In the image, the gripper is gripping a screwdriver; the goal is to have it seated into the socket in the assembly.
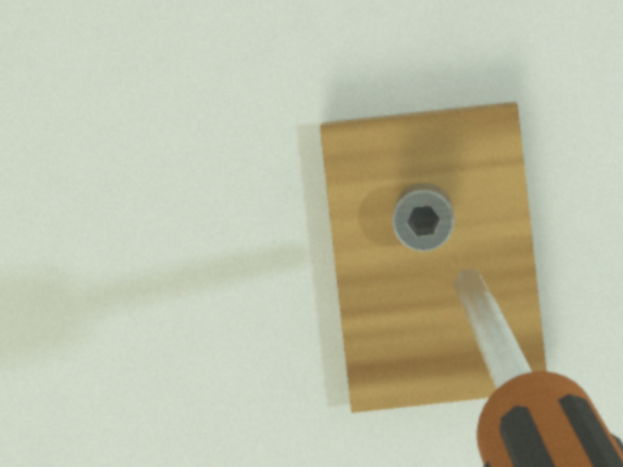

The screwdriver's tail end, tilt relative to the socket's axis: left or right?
Right
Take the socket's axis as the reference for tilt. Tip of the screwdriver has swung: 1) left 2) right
1
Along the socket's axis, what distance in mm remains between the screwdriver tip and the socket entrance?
Can't tell exactly when looking along the axis: probably 8 to 29 mm. A look from the side would settle it.
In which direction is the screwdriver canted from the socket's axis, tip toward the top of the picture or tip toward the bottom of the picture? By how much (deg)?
4 degrees up
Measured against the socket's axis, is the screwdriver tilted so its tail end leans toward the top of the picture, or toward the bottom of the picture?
Down
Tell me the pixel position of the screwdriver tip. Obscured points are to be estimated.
[468, 282]
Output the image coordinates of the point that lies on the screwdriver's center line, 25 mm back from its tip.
[499, 349]
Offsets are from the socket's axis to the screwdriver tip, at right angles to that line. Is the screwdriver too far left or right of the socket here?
right
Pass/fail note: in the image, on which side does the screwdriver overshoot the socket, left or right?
Right
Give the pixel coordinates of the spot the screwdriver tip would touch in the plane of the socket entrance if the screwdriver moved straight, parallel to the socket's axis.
[465, 251]
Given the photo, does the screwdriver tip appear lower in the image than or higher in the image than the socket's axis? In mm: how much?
5.0 mm lower
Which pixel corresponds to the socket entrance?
[423, 221]
